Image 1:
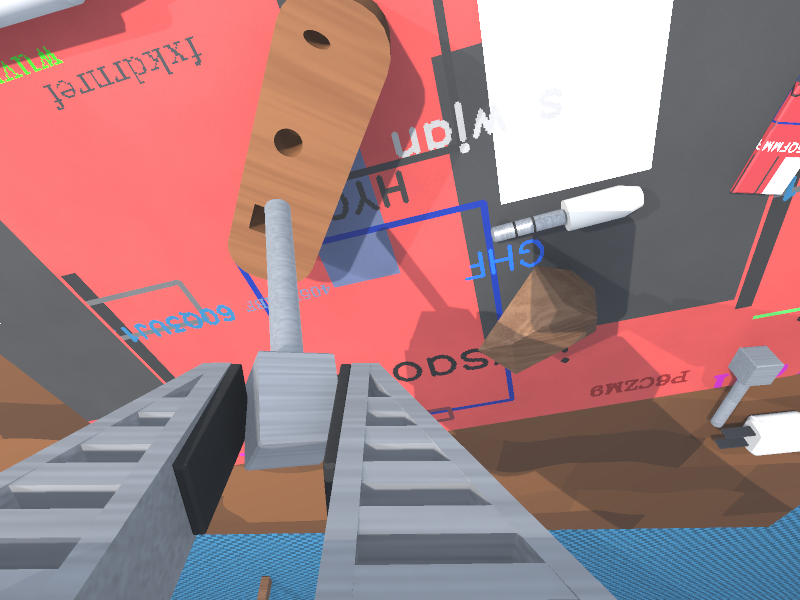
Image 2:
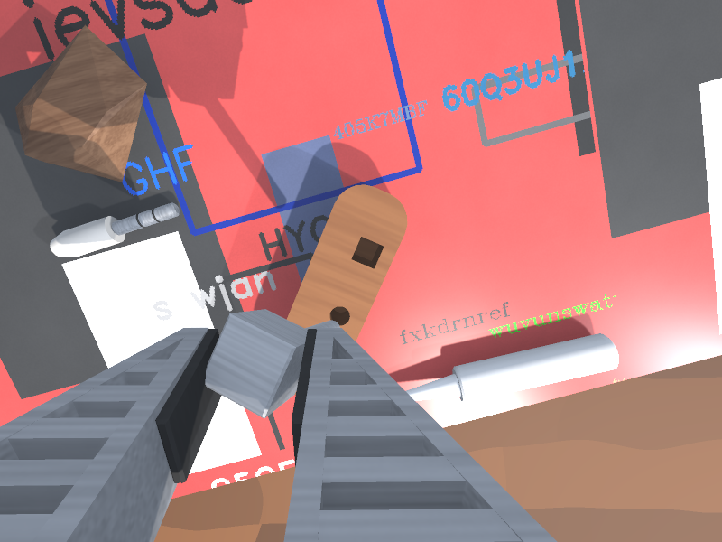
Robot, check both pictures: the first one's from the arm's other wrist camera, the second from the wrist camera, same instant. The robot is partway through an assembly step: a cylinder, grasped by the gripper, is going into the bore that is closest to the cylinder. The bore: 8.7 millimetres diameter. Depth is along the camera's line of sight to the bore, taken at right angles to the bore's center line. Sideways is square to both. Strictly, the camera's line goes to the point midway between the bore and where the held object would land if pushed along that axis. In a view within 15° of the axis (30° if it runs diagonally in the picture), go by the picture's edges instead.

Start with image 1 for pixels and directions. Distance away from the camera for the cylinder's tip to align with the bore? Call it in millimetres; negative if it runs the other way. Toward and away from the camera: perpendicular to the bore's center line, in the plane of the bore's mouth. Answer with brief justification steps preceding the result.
Image 1: tip at (277, 207), bore at (288, 143)
Image 2: tip at (331, 329), bore at (339, 316)
Let g be the gap along the axis, d the offset away from image 1's camera, and s the offset to the right in image 1
s ≈ 4.5 mm
In image 1 it looks 15.6 mm out along the axis: 0.4 g + 0.92 d - 0.04 s = 15.6
In image 2 it looks 4.8 mm out along the axis: 0.32 g - 0.85 d - 0.42 s = 4.8
Solving: g = 30.8 mm, d = 3.7 mm
Answer: -3.7

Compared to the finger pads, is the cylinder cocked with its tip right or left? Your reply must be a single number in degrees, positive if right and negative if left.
-11

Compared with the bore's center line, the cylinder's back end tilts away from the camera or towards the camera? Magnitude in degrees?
7° away

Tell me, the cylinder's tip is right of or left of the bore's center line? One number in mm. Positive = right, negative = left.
4.5

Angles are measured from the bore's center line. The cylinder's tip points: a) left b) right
a

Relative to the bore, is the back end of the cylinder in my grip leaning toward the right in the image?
Yes
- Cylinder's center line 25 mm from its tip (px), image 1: (282, 282)
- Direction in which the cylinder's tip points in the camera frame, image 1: [-0.21, -0.80, 0.56]
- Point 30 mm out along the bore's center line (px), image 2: (337, 343)
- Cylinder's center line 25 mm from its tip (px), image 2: (310, 338)
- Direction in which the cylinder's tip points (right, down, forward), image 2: [0.17, 0.05, 0.98]
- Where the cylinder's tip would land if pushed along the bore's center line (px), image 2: (335, 303)
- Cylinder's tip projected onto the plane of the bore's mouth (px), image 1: (297, 160)

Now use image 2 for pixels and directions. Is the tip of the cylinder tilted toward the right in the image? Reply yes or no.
yes

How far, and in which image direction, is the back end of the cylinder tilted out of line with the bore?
13° to the left

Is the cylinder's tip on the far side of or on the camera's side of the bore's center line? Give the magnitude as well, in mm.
5.2 mm to the camera's side

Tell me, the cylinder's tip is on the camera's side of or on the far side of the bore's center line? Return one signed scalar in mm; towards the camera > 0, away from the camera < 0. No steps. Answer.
5.2
